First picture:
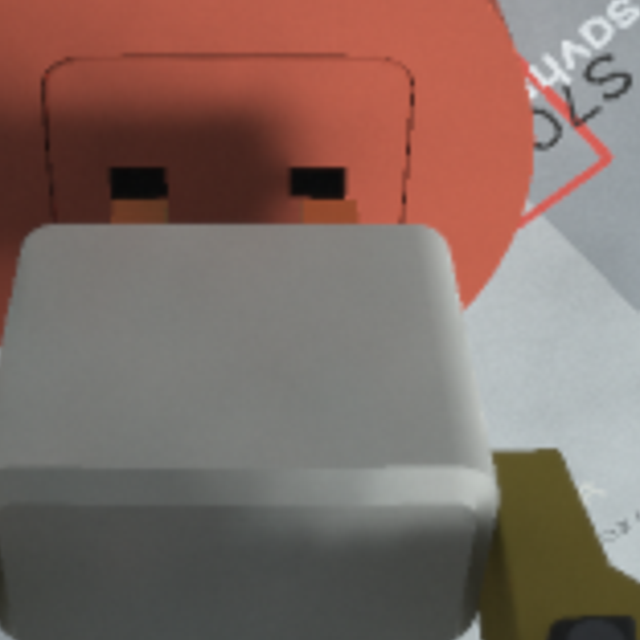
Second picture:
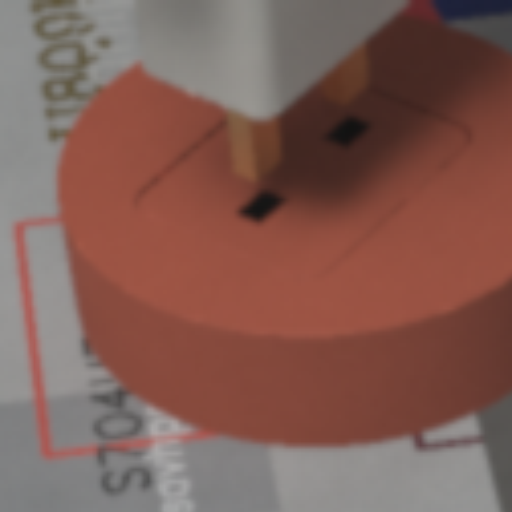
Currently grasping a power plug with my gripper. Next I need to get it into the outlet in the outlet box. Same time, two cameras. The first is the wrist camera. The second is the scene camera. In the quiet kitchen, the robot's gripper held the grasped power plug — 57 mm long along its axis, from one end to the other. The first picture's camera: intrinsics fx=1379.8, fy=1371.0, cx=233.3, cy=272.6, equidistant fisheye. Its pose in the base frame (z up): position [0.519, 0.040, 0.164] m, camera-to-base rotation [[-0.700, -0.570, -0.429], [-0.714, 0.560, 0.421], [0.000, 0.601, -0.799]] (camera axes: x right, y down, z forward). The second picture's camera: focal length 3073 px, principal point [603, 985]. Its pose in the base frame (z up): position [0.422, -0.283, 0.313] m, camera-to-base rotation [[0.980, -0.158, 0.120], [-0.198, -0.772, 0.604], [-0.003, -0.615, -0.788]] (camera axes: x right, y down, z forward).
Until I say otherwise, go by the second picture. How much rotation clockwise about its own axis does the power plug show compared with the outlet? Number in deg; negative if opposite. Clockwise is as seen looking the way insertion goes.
0
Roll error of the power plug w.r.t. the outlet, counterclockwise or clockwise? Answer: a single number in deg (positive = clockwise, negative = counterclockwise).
0
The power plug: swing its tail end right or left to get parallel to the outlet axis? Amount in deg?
0°
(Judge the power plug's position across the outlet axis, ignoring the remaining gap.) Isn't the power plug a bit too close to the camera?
Yes
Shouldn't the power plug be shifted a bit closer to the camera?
No
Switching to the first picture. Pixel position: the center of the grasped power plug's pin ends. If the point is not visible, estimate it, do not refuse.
[235, 211]
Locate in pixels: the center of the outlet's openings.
[227, 182]
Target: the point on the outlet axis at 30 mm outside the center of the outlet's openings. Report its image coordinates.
[226, 338]
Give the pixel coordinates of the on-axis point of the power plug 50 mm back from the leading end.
[235, 526]
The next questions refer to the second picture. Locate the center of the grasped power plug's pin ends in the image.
[302, 130]
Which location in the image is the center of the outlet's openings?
[305, 168]
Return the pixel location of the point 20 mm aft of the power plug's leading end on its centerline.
[291, 16]
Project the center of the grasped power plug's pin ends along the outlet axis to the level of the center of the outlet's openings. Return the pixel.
[306, 173]
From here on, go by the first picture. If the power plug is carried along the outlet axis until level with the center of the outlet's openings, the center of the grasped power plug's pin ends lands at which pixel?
[235, 176]
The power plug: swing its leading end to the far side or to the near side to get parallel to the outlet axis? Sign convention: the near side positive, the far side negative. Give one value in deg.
0
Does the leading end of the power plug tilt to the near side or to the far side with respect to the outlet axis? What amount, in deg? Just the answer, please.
0°
